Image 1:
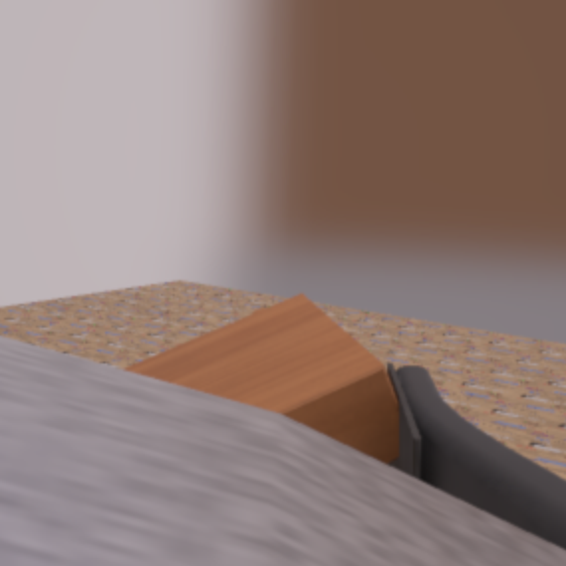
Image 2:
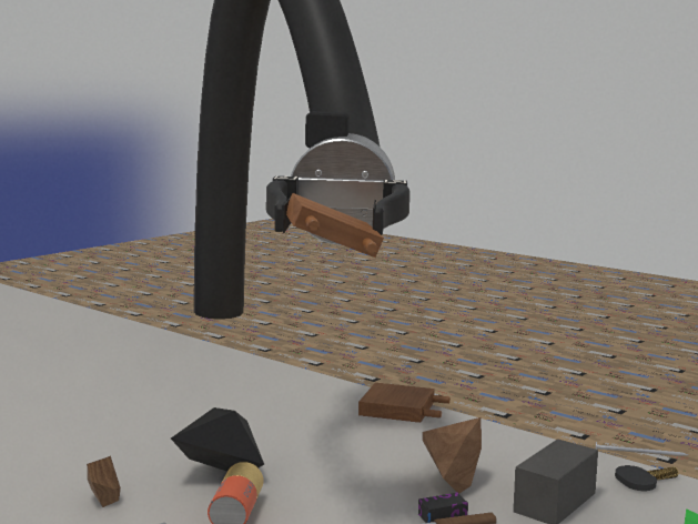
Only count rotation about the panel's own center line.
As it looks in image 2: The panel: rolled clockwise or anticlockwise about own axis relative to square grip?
clockwise

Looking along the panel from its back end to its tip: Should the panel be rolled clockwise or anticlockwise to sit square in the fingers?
clockwise
